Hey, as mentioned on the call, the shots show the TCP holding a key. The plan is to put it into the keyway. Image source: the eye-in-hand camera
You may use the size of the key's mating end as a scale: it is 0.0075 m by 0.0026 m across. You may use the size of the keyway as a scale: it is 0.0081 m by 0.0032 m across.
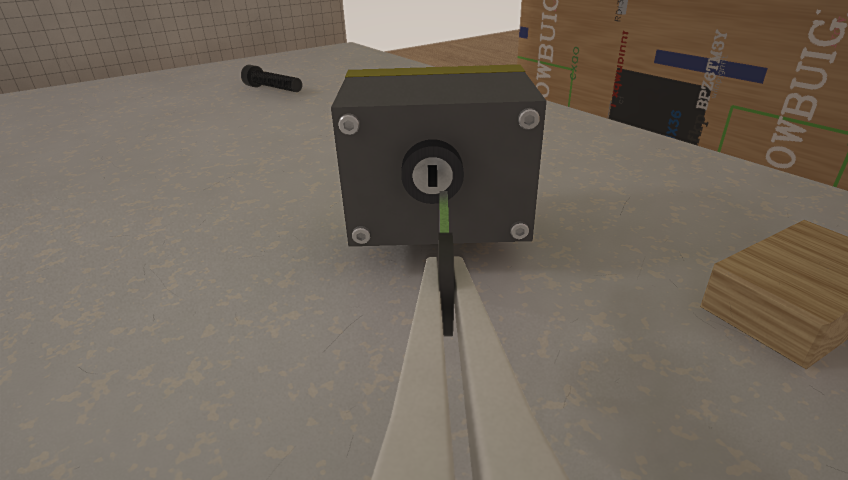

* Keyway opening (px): (432,176)
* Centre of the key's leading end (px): (443,195)
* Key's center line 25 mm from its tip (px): (444,244)
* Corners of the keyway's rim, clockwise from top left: (427,164), (437,164), (437,186), (428,187)
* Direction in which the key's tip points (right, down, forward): [0.02, -0.63, 0.77]
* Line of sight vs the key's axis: 34.3°
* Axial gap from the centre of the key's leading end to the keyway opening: 9.1 mm
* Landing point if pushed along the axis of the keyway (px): (442,183)
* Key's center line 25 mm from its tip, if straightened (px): (447,235)
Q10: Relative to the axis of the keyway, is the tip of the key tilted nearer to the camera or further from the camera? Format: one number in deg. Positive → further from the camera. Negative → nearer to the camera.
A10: -7.5
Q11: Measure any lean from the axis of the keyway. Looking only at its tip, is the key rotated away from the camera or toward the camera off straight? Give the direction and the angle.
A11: Toward the camera, 7.5°
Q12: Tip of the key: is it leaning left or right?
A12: Right.
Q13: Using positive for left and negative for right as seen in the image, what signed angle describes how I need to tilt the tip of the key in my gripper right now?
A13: 2.2°
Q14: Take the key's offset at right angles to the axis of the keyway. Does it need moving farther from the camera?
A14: No.
